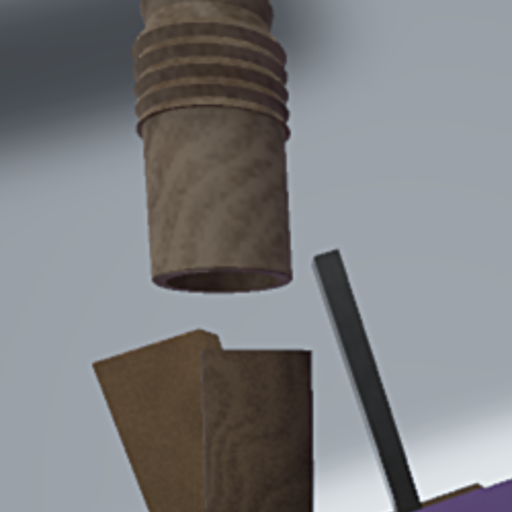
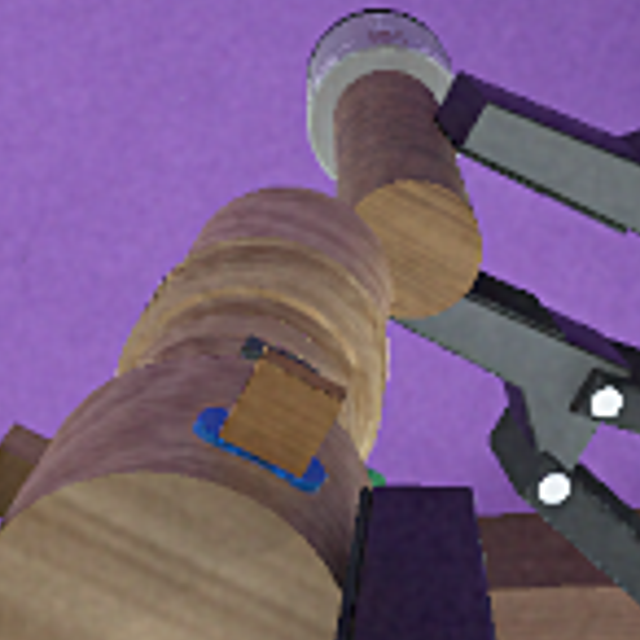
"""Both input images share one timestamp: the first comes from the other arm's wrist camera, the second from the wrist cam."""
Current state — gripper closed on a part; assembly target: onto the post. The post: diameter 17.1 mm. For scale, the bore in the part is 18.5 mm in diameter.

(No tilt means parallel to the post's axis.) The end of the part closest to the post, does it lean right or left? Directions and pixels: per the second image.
It leans right.
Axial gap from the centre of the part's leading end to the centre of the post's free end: 11.4 mm
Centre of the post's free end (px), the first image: (256, 350)
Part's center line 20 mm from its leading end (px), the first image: (216, 160)
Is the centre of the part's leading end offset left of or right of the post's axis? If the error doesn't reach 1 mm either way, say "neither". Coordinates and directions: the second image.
Left
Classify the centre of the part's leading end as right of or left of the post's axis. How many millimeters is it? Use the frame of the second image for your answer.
14.3 mm left
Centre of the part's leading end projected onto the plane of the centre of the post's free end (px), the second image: (290, 256)
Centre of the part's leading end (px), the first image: (223, 282)
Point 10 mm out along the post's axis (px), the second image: (416, 274)
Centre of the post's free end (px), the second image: (411, 250)
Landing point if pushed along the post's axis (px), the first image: (225, 351)
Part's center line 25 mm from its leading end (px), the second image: (263, 358)
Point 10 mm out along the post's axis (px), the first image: (255, 284)
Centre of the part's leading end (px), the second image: (289, 285)
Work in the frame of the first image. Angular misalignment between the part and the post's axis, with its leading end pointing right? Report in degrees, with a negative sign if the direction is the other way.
+2
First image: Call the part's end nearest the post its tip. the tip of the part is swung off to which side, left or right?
right
